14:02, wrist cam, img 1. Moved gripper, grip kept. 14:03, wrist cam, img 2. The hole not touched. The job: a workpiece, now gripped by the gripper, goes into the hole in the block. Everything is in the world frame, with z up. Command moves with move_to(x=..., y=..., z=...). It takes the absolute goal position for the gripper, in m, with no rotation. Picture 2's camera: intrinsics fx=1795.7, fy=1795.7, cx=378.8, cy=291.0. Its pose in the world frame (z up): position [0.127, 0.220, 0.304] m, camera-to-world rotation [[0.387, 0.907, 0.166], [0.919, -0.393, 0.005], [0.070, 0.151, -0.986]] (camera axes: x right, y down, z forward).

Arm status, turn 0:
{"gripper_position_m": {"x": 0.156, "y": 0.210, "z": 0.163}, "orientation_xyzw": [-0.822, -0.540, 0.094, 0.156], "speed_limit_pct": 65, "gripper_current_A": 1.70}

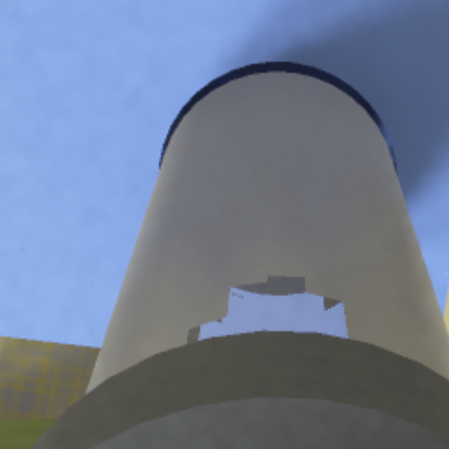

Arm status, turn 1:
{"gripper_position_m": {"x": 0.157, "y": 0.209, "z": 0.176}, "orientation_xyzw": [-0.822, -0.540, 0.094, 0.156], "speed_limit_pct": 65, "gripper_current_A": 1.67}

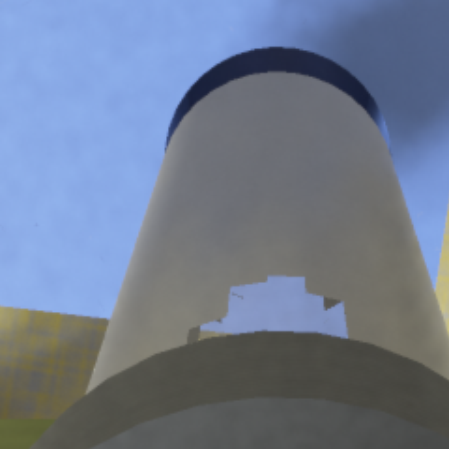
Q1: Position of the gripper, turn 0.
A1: {"x": 0.156, "y": 0.210, "z": 0.163}
